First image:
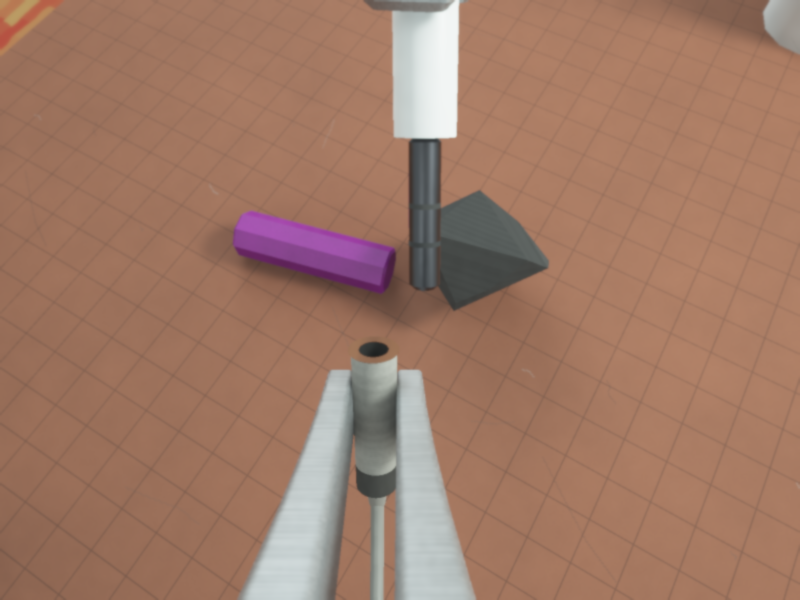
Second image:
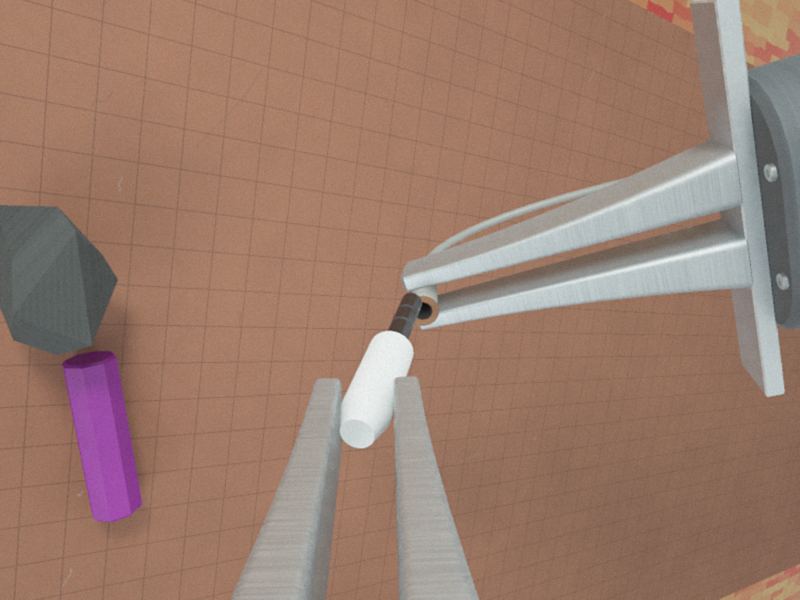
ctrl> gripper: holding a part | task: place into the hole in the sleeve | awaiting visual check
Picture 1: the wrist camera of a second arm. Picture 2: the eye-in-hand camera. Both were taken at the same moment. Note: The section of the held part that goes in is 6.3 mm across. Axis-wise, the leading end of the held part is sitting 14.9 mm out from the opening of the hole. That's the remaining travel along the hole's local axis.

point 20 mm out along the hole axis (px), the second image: [421, 337]
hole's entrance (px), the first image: [373, 349]
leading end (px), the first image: [424, 287]
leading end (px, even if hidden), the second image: [412, 300]
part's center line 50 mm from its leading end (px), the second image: [373, 394]
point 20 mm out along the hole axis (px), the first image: [371, 264]
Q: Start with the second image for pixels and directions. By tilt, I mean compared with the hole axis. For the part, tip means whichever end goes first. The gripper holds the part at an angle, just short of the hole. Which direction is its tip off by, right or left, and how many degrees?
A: Right, 9 degrees
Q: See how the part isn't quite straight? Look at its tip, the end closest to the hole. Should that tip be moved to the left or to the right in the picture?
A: Left
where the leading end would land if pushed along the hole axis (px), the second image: [413, 282]
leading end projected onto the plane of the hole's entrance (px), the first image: [423, 350]
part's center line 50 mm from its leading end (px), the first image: [425, 22]
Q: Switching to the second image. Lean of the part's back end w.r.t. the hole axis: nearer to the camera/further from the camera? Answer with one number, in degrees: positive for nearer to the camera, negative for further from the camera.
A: -4
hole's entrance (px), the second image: [422, 310]
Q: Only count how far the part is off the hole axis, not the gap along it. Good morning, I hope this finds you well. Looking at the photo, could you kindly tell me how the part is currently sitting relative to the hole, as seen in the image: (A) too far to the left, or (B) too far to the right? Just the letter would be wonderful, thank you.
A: A
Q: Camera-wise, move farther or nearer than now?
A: Farther
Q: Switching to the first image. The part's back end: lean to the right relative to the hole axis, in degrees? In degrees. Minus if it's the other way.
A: 0
